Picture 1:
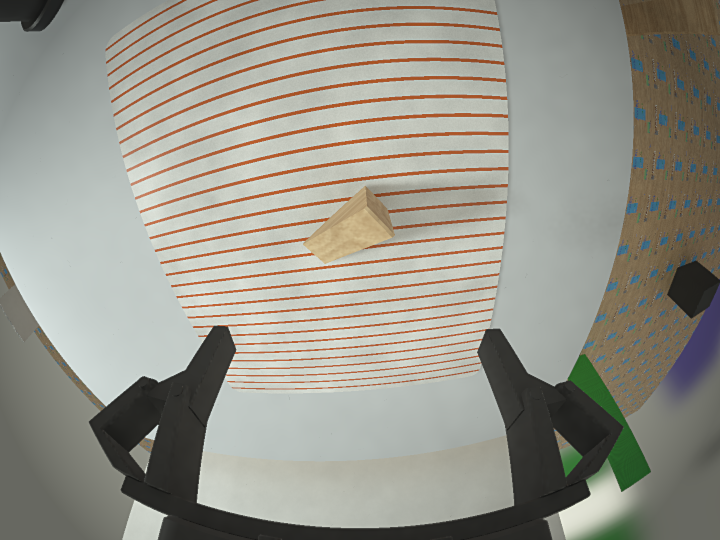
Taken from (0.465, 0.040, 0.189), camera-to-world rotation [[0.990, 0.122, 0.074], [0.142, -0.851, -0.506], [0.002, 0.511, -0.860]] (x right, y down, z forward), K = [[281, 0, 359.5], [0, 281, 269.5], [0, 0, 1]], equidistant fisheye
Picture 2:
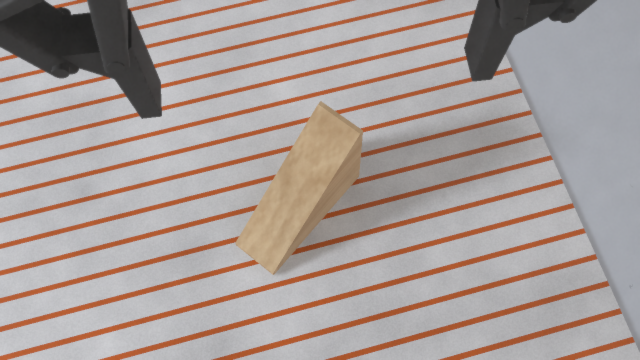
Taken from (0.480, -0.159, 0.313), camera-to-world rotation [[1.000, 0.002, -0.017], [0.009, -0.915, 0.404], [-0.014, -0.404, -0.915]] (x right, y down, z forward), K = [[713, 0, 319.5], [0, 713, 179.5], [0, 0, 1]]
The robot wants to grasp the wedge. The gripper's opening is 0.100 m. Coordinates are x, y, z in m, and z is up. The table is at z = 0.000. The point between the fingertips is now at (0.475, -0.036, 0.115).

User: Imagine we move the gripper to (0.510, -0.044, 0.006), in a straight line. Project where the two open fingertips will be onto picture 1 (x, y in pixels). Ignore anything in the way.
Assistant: (334, 246) and (466, 248)

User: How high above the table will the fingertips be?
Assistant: 0.006 m

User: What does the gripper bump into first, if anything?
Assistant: The wedge

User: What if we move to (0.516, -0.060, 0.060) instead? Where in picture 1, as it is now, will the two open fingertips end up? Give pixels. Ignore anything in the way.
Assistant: (336, 311) and (493, 310)

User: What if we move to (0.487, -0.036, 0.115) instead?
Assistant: (259, 343) and (504, 342)

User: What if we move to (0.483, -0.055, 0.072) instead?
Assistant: (276, 310) and (455, 312)

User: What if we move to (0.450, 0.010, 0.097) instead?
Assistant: (180, 208) and (446, 204)
